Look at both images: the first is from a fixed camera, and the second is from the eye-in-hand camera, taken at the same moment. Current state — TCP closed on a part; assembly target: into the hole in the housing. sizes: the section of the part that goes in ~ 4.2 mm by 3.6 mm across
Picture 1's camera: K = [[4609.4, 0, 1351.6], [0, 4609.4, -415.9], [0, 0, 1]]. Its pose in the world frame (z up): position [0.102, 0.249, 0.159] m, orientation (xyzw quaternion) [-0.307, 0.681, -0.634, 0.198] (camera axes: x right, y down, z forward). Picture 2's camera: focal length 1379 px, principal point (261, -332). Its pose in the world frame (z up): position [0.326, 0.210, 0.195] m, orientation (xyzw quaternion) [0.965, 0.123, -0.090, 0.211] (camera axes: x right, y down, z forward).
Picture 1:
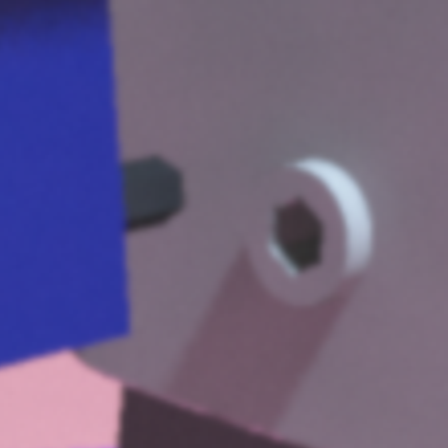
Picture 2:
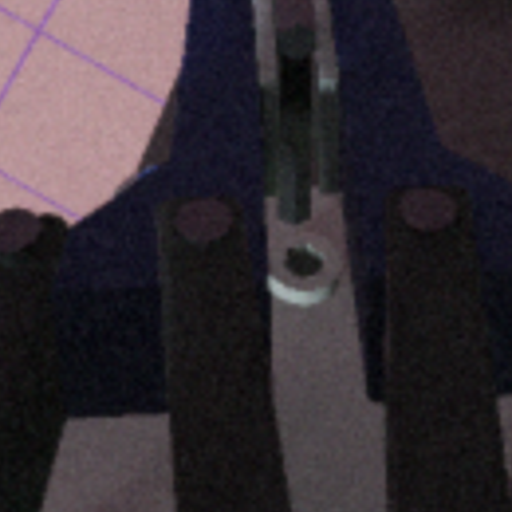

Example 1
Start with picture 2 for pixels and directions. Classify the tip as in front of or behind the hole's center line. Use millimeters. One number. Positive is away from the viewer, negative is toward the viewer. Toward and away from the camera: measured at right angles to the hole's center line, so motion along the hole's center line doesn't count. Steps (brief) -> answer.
Picture 2: tip at (294, 213), hole at (303, 261)
Picture 1: tip at (164, 189), hole at (296, 235)
Let g be the gap along the axis, d the offset away from picture 2's camera, and s the offset to the right in picture 2
s ≈ -1.2 mm
In picture 2 it looks 4.8 mm out along the axis: 0.69 g + 0.73 d = 4.8
In picture 1 it looks -4.4 mm across the axis (down is positive): 0.98 d - 0.22 s = -4.4
Solving: g = 12.0 mm, d = -4.8 mm
So: -4.8
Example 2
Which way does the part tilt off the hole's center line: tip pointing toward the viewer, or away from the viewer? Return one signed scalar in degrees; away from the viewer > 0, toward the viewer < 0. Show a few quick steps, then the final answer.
If it were straight, the part would be seen about 45° from end-on
It's seen about 46° from end-on
Its back end leans 46 - 45 = 1° away from the viewer, so its tip points toward the viewer
So: -1
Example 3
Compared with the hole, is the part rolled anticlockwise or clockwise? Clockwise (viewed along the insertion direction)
anticlockwise
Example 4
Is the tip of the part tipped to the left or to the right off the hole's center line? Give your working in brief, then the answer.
Tip at (294, 213)
20 mm back along its center line: (292, 64)
If it were straight, that would be at (298, 65)
The difference has a component of 6.4 px to the left
At about 9.7 px/mm, that's 6.4 / 9.7 = 0.7 mm
Its back end leans asin(0.7 / 20) = 2° that way, so its tip points to the right
So: right
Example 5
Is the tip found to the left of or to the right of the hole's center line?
left
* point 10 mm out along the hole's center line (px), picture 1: (177, 262)
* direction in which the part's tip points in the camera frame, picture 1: [0.49, -0.05, 0.87]
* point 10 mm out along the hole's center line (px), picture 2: (305, 194)
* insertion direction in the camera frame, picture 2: [-0.01, 0.92, 0.40]
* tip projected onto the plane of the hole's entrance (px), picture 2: (292, 294)
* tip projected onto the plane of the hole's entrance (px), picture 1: (307, 159)
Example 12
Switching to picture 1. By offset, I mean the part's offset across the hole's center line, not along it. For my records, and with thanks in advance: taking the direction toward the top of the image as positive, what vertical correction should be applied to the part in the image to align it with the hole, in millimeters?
-4.4 mm
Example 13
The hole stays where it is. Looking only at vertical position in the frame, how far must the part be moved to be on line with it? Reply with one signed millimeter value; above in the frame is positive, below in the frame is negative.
-4.4 mm
